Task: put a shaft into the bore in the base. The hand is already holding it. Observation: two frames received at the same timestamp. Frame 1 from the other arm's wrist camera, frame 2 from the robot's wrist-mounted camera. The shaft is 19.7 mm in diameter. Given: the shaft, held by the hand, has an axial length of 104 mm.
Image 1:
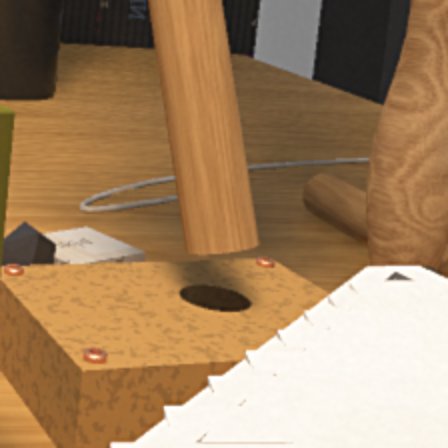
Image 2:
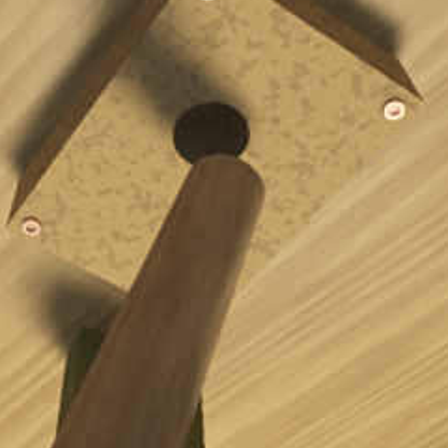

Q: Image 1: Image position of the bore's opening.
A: (215, 298)

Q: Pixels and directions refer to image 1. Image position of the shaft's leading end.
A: (222, 247)

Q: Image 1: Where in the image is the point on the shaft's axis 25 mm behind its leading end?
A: (208, 155)

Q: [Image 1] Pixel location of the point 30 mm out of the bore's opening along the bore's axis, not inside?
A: (226, 193)

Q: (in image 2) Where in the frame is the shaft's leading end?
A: (225, 189)

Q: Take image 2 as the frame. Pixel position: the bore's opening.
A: (210, 136)

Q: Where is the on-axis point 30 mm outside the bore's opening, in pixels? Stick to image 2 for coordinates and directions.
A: (218, 203)

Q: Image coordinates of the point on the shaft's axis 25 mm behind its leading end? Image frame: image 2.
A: (200, 250)

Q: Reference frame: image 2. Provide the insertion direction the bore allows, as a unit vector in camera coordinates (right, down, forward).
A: [0.03, -0.52, 0.85]

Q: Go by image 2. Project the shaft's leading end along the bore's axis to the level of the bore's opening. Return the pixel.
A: (220, 153)

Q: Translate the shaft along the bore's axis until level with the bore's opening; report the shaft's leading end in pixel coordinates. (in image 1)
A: (215, 305)

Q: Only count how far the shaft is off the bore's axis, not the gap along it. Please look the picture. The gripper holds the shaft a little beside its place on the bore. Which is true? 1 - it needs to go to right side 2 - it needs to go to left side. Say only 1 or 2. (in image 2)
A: 2

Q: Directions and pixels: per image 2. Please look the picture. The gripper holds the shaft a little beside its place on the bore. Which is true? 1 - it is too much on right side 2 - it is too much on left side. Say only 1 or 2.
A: 1

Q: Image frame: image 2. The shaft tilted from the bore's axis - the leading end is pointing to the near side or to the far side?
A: Far side

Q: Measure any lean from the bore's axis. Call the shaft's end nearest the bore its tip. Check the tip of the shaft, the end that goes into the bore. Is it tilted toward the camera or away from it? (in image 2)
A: Away from it

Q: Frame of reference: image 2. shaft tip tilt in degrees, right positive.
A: 16

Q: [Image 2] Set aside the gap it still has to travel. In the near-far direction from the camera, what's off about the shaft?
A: It's too far from the camera.

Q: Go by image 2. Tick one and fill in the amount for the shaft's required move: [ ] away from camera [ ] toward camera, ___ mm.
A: Toward camera, 5.7 mm

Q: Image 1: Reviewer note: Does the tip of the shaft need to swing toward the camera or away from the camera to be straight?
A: The tip needs to swing 8° away from the camera.
